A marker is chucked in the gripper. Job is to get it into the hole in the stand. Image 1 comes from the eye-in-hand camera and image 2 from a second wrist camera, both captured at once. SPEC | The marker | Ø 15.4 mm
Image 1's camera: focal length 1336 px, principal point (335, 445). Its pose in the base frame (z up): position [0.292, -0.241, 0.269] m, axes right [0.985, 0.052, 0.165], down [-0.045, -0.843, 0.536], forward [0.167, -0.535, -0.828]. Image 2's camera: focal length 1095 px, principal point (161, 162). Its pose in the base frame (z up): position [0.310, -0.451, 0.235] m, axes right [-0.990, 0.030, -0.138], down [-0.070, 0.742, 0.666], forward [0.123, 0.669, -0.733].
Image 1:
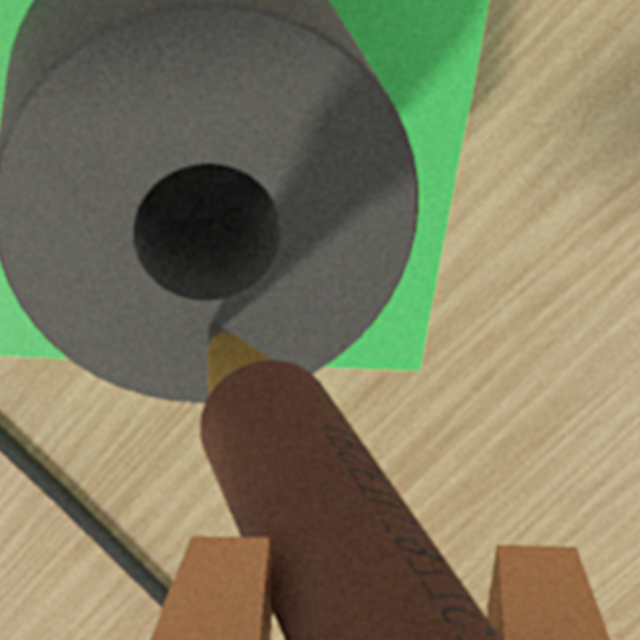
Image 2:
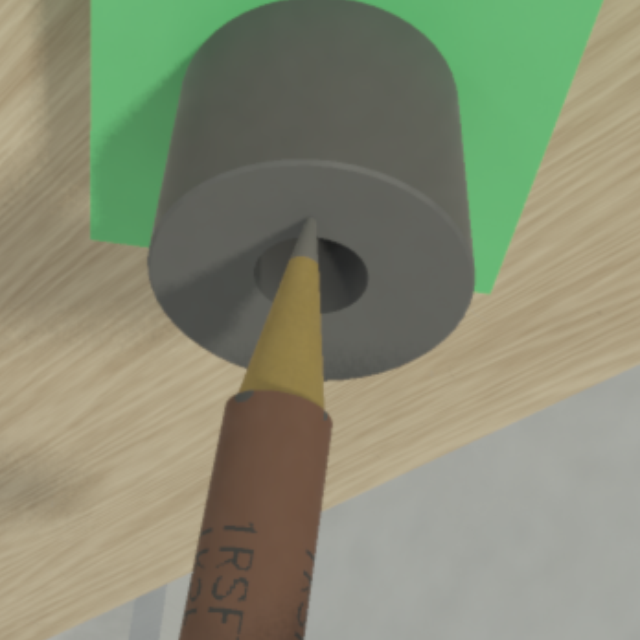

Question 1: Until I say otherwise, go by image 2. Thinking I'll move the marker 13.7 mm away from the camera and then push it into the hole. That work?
No. Tilt the marker's rear end 5 degrees right and 9 degrees towards the camera, pivoting on its leading end. Then make that move, and slide it straight in.
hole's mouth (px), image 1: (207, 234)
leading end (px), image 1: (213, 328)
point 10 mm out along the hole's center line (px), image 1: (214, 266)
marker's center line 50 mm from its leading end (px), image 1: (298, 480)
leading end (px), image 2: (310, 220)
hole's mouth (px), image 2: (310, 276)
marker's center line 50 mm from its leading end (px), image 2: (261, 521)
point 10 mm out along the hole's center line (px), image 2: (308, 322)
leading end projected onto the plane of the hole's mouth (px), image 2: (311, 219)
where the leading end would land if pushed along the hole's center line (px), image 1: (213, 327)
